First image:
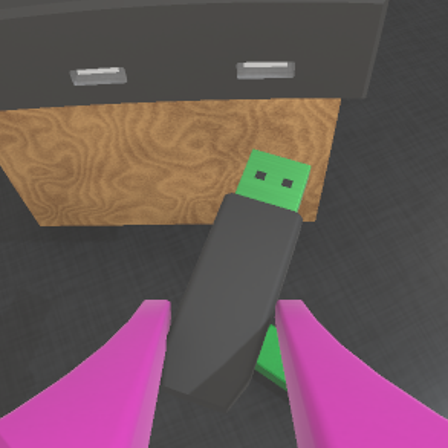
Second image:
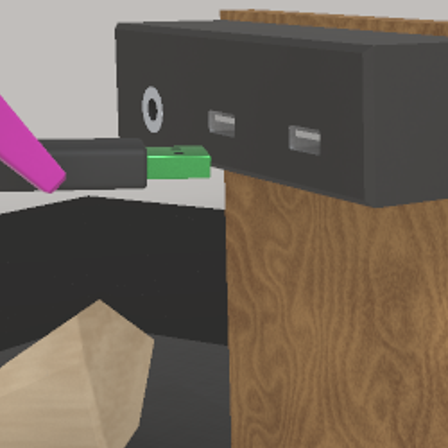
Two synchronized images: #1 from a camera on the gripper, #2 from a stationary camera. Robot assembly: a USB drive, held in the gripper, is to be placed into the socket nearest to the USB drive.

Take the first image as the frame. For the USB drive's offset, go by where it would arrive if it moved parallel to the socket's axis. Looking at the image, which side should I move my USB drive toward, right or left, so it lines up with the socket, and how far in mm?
Left, 1.9 mm
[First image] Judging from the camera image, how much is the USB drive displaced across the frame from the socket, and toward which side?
1.9 mm toward the right
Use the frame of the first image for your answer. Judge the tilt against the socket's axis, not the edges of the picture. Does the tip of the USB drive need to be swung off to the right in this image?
No.
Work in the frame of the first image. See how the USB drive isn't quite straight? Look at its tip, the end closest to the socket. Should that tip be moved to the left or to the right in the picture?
Left
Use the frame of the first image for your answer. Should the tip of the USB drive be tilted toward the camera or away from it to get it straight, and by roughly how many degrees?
Toward the camera, 4°
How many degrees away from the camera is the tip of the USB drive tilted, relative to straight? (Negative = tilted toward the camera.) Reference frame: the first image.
4°
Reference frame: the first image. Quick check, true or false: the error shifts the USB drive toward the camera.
False
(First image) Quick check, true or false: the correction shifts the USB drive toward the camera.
True
